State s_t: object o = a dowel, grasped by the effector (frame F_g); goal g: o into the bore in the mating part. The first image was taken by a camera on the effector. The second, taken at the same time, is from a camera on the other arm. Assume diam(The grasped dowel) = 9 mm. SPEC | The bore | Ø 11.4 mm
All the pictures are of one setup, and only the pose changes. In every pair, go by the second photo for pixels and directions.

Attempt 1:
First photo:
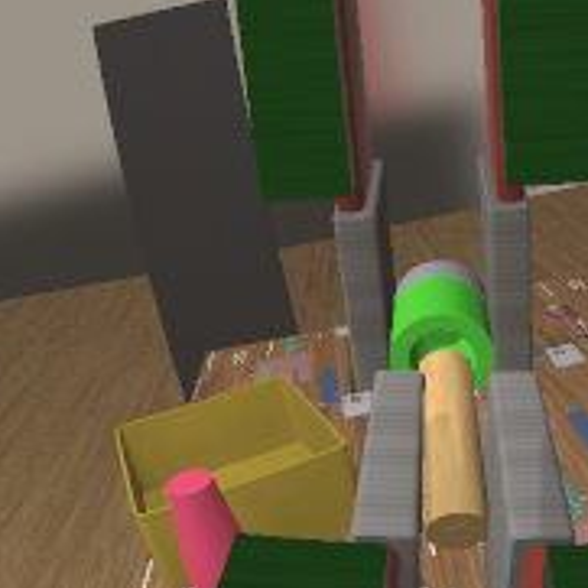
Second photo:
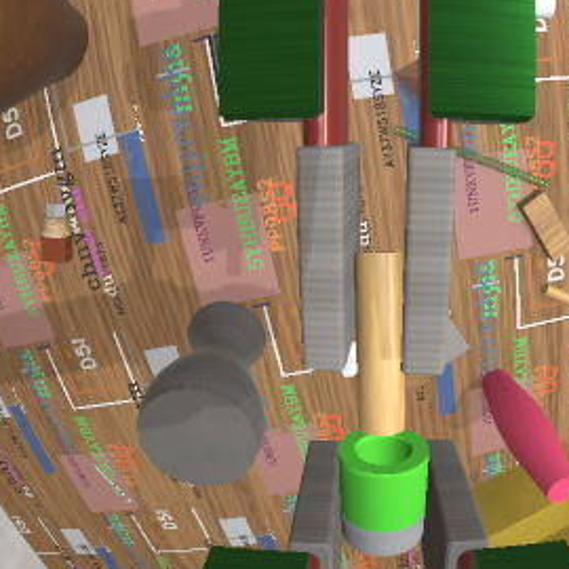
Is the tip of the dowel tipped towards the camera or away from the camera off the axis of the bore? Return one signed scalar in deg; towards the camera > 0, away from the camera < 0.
9

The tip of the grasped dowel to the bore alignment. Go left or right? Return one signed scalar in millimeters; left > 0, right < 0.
-0.5

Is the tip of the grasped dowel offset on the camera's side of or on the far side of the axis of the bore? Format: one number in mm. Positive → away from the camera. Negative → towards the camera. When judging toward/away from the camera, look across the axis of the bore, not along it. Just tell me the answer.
-1.8

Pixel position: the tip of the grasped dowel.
(381,427)

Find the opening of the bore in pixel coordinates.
(383,448)

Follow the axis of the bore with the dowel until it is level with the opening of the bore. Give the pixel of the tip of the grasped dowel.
(381,453)

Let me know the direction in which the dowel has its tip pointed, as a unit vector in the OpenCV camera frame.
[0.03, 1.00, 0.09]

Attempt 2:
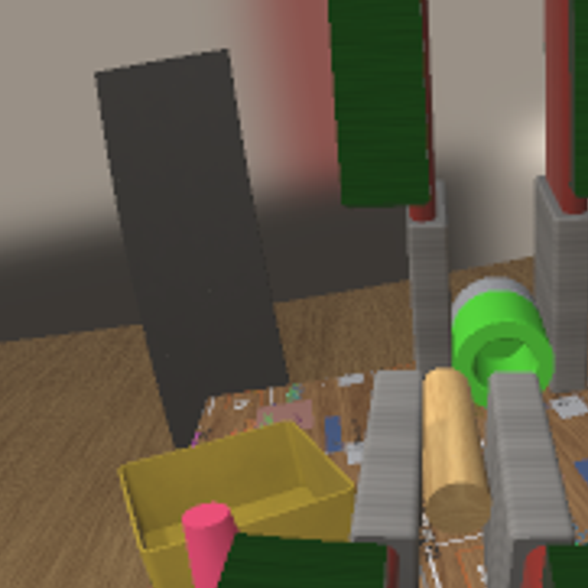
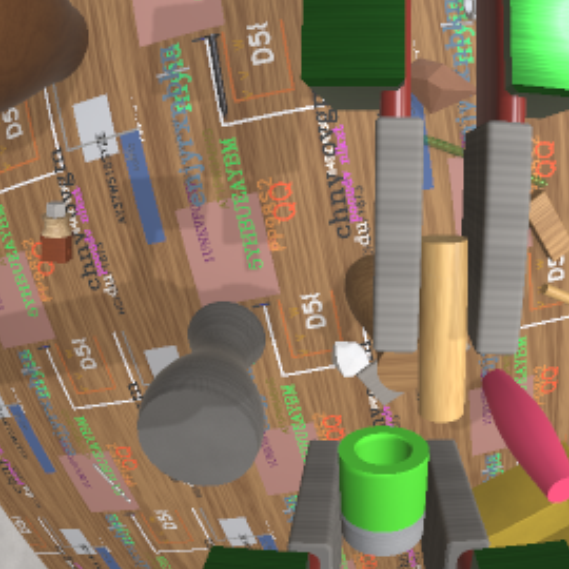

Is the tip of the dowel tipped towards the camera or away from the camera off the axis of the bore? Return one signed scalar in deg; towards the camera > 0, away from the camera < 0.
-2

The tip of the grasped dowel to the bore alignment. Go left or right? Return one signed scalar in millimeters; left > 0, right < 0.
11.2

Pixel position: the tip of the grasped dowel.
(440,410)

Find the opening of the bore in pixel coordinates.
(383,448)

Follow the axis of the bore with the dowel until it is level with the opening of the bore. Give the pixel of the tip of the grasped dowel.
(438,448)

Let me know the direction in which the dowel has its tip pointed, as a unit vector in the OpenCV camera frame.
[0.04, 0.96, 0.28]
